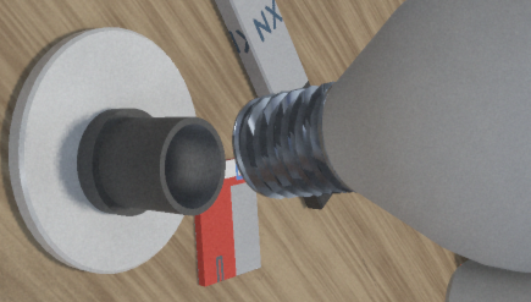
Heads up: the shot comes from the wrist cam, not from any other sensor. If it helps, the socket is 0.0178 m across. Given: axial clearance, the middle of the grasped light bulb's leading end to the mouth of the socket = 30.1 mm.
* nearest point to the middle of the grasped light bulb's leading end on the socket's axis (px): (326, 175)
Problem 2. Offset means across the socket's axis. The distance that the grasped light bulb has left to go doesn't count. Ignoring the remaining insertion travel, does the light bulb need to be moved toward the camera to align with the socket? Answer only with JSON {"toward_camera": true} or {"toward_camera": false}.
{"toward_camera": false}
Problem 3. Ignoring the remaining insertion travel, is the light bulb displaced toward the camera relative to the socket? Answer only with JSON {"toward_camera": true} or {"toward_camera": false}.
{"toward_camera": true}
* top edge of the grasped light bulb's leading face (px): (261, 101)
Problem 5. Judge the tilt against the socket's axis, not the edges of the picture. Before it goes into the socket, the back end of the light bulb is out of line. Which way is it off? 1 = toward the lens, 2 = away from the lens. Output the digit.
1
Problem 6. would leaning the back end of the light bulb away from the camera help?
yes
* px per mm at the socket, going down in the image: 4.8
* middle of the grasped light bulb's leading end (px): (265, 147)
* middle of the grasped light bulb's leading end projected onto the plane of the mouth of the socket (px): (133, 142)
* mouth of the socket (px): (193, 166)
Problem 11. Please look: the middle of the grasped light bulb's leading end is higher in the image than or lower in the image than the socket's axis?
higher
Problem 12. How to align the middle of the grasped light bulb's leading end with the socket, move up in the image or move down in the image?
down
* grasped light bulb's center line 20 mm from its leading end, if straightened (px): (386, 152)
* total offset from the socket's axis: 18.5 mm
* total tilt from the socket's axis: 9 degrees
